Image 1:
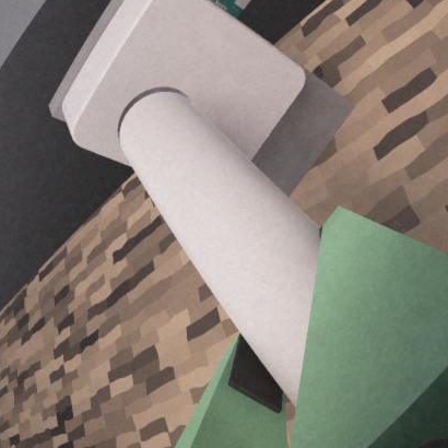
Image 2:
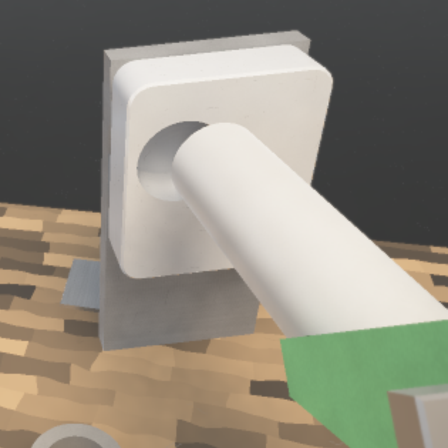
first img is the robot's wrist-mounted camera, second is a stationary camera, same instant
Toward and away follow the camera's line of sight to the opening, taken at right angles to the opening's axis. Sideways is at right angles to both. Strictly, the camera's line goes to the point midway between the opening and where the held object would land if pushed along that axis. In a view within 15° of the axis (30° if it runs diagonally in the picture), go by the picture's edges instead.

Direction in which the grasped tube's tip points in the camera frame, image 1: [-0.56, -0.47, 0.68]
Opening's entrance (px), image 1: x=157, y=125
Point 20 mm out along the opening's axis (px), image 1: x=172, y=146
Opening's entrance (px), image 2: x=181, y=162
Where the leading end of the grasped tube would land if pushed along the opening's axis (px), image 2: x=195, y=137
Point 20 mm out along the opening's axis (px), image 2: x=197, y=186
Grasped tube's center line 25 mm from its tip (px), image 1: x=181, y=158
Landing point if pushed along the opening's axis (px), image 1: x=143, y=107
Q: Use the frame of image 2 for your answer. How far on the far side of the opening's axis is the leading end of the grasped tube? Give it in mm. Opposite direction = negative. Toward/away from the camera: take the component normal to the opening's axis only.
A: -6.9
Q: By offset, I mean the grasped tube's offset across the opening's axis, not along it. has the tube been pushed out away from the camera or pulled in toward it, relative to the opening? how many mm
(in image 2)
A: pulled in toward the camera, 6.9 mm
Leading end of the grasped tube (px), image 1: x=160, y=131
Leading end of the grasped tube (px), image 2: x=214, y=164
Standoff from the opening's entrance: 22.9 mm
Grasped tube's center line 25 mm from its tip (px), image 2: x=243, y=196
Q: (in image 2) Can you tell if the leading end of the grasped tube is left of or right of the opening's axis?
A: Right
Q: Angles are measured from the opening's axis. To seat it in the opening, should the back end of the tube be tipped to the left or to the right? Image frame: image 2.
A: left
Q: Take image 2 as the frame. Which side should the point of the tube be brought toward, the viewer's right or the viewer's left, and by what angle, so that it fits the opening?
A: The viewer's right, 3.5°
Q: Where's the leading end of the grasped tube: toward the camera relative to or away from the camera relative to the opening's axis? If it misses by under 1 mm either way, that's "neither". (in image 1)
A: Toward
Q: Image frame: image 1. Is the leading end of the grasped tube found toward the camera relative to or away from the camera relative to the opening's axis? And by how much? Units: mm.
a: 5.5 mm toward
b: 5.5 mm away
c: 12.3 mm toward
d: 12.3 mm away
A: c
